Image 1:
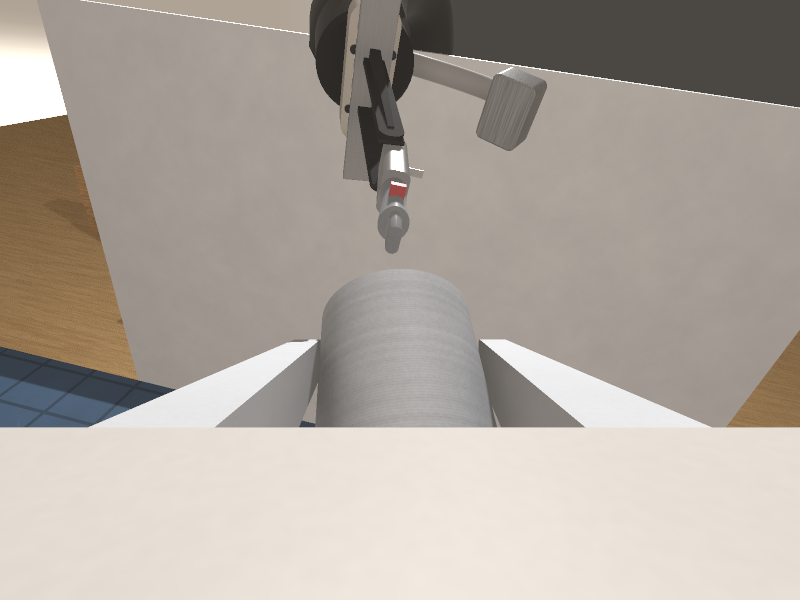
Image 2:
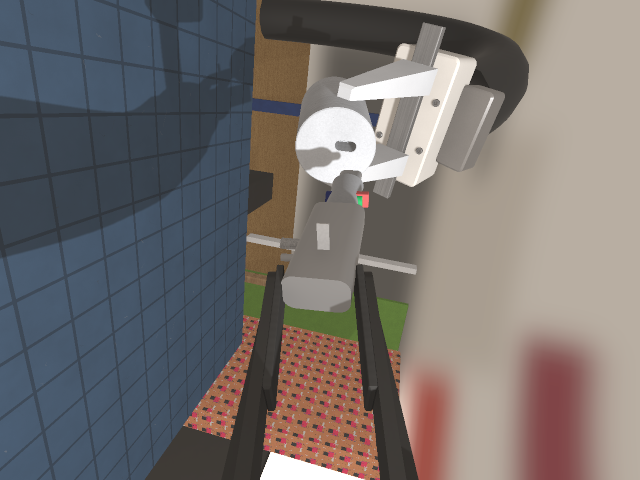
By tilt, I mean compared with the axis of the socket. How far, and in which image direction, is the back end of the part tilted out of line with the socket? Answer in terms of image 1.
2° to the right
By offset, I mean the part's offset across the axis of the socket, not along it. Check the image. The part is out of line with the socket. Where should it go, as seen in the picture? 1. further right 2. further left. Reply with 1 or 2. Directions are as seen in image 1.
1
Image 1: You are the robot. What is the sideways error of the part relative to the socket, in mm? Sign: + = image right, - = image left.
-0.6 mm
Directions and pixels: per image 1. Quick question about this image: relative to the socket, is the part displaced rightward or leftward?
It's displaced leftward.
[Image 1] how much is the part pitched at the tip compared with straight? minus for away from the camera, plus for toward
+11°
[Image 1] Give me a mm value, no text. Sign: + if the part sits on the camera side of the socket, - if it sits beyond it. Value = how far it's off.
1.5
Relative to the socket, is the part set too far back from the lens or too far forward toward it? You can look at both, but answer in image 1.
Too far forward toward the lens, 1.5 mm.
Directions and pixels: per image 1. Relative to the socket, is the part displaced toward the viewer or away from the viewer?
Toward the viewer
